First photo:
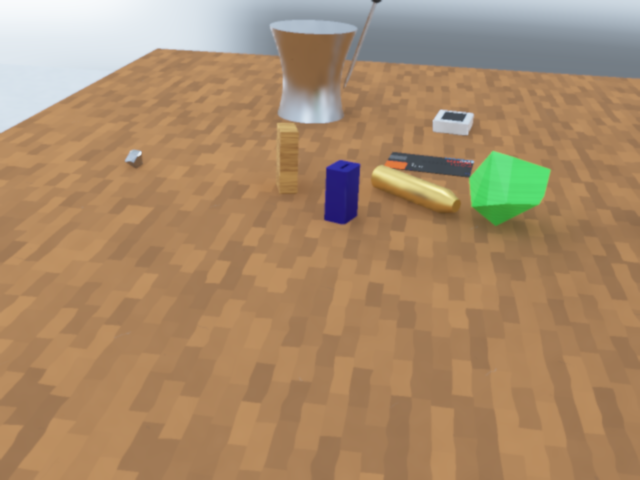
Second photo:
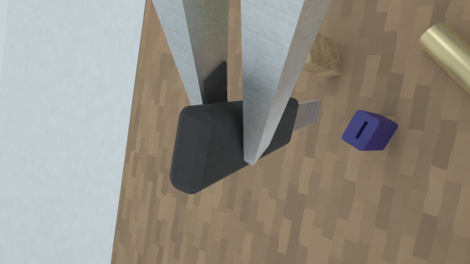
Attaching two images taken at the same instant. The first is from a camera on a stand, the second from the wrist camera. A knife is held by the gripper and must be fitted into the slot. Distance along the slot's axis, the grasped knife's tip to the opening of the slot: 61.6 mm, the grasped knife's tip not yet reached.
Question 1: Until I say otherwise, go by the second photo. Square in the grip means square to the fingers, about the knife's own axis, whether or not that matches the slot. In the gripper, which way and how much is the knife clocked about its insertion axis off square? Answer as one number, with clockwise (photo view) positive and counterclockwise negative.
-14°

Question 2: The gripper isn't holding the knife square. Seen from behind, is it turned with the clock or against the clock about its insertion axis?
It's turned against the clock.

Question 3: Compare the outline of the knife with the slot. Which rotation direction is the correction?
Clockwise

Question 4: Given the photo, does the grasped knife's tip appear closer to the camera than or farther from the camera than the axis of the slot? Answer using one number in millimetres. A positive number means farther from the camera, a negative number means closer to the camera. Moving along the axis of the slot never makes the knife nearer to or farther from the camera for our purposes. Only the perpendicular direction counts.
4.9

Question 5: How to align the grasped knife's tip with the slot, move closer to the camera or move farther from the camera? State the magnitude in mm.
closer, 4.9 mm

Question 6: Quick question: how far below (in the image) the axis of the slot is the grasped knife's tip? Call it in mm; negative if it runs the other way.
-9.5

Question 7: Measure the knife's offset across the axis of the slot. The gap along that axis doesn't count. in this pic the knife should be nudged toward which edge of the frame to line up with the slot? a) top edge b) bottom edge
b

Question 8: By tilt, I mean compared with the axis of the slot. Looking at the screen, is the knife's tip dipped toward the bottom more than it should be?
No

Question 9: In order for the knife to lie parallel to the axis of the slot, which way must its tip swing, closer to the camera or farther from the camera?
closer

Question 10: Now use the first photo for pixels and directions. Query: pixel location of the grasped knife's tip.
(343, 88)

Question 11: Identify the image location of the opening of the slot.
(344, 165)

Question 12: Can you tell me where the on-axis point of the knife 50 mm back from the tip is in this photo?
(365, 29)

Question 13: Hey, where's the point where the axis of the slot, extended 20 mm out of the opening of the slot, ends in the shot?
(346, 142)

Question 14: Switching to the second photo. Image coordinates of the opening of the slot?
(361, 130)

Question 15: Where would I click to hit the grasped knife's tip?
(319, 109)

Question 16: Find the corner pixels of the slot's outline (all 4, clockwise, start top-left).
(365, 121), (367, 122), (357, 138), (355, 137)

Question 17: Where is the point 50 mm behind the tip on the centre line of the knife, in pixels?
(299, 116)

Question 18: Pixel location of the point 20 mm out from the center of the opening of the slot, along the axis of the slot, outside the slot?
(350, 128)

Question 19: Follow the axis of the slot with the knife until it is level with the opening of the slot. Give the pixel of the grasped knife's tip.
(357, 116)

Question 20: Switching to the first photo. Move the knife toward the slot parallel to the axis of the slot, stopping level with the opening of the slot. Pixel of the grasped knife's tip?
(340, 161)
